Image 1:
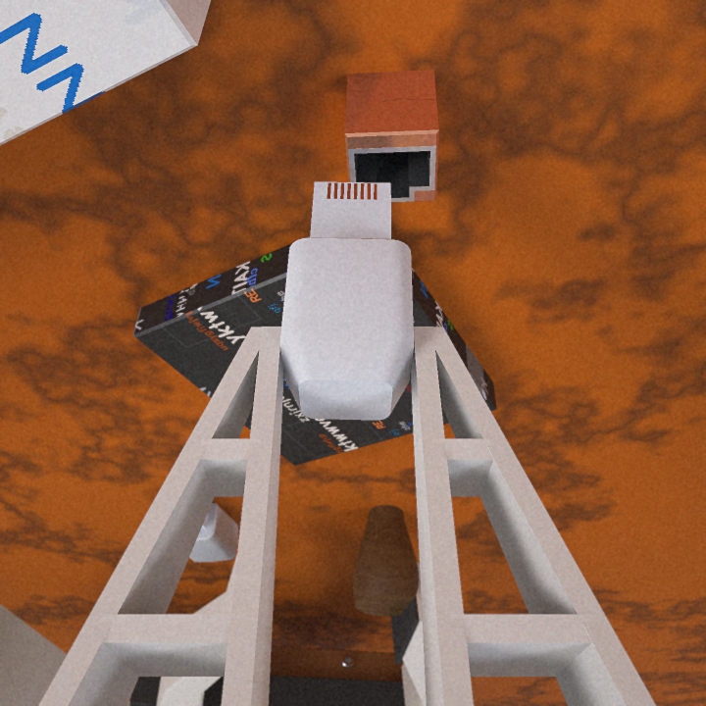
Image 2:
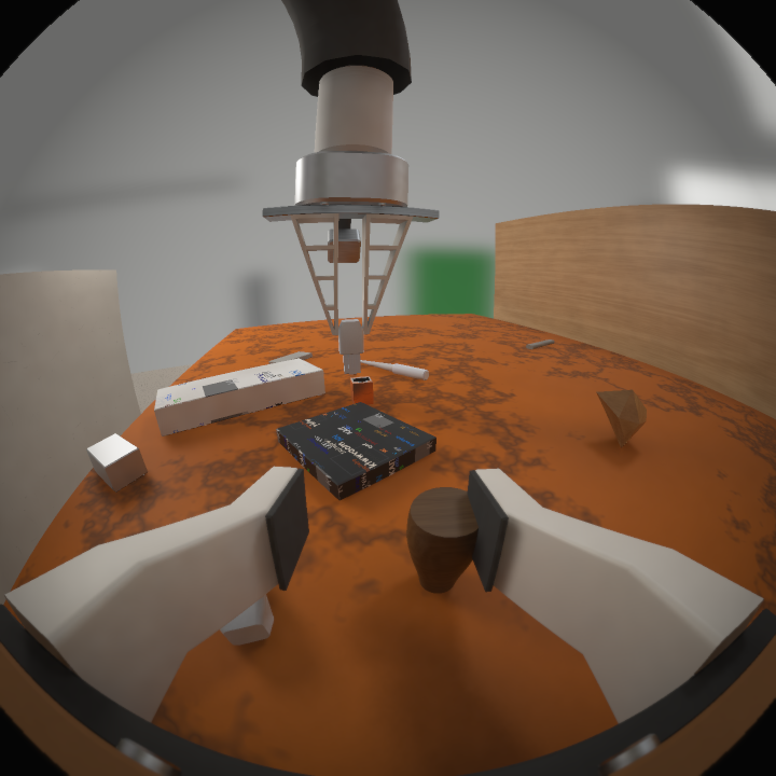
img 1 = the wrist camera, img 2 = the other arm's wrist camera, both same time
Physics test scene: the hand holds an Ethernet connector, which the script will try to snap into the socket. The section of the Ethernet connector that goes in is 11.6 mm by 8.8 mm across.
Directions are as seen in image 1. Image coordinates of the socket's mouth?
[392, 170]
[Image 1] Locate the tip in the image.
[352, 197]
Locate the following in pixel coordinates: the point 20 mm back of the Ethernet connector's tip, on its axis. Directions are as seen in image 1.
[349, 295]
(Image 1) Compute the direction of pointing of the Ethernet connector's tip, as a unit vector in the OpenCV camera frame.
[0.03, -0.81, 0.59]
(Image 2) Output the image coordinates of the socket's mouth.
[361, 379]
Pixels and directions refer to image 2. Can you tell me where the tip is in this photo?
[352, 372]
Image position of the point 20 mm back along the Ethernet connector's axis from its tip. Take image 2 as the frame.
[351, 345]
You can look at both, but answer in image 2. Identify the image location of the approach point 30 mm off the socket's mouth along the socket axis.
[359, 338]
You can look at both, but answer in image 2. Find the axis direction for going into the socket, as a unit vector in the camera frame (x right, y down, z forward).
[0.01, 0.94, 0.35]
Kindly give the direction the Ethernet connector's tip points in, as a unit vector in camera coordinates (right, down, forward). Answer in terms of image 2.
[0.01, 0.92, 0.39]
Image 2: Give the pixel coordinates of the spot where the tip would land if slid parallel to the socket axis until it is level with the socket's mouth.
[352, 380]
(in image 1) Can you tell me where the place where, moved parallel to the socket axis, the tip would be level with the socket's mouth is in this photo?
[353, 172]
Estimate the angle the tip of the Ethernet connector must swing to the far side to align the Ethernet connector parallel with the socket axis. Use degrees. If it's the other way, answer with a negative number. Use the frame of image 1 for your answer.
2
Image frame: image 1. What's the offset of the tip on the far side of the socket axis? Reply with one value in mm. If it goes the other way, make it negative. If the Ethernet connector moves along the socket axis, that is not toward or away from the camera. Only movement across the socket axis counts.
0.5
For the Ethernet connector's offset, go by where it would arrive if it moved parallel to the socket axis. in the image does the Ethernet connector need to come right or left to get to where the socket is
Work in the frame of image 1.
right
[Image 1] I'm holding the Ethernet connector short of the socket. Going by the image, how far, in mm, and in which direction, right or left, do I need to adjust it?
6.3 mm, right
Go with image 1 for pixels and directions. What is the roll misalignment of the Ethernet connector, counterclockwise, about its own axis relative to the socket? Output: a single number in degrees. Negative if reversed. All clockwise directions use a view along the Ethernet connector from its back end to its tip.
-4
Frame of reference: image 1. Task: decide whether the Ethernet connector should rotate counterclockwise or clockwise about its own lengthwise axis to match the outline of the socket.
Counterclockwise
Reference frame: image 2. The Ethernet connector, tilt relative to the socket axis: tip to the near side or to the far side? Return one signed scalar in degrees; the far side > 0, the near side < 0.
2
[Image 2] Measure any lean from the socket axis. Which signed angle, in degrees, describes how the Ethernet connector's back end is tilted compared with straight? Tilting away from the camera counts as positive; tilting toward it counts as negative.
-2°
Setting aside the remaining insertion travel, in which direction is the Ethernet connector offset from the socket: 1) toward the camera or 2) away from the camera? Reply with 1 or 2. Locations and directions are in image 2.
1
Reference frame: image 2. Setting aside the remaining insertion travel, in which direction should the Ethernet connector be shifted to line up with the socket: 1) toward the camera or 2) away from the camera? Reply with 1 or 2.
2
